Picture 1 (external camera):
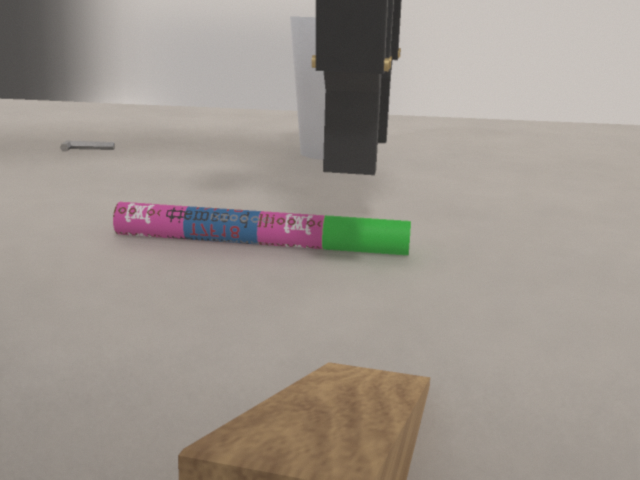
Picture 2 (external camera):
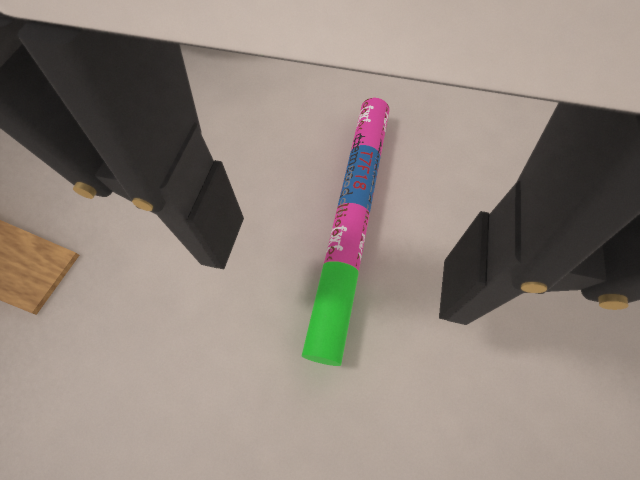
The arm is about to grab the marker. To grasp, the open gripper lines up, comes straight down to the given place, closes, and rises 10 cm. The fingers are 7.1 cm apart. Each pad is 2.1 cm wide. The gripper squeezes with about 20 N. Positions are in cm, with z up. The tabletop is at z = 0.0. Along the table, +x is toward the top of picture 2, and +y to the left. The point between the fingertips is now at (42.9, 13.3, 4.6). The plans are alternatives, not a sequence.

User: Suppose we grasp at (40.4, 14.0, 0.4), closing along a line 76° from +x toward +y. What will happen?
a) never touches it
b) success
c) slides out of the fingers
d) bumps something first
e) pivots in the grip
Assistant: b

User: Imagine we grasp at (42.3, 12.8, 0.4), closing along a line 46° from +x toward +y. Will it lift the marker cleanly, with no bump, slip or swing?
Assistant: Yes

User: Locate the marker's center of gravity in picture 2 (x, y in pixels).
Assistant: (352, 213)

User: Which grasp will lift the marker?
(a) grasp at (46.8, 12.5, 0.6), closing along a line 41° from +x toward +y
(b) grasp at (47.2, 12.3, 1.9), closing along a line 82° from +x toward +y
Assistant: (a)

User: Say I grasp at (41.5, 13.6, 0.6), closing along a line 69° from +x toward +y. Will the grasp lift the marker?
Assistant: Yes

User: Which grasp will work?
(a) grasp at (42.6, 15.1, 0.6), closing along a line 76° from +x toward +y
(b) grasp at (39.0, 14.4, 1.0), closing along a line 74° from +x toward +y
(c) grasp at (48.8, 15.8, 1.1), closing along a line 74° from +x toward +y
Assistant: (a)

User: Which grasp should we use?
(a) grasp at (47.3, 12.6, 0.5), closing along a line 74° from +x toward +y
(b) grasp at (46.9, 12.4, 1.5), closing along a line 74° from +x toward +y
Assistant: (a)

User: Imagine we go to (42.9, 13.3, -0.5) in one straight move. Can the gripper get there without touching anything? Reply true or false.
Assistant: false
